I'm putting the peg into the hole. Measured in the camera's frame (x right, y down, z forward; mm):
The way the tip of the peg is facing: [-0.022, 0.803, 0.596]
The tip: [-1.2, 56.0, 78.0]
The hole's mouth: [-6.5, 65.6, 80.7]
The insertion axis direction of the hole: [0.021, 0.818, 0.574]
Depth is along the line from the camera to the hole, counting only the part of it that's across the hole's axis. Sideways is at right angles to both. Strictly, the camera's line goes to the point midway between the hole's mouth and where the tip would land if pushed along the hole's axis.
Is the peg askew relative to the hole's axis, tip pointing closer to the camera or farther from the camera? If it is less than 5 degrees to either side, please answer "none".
none
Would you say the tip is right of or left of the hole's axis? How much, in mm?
6.1 mm right
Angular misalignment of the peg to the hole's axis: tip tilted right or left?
Left
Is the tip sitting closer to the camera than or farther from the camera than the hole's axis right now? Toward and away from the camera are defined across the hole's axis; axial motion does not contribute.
Farther
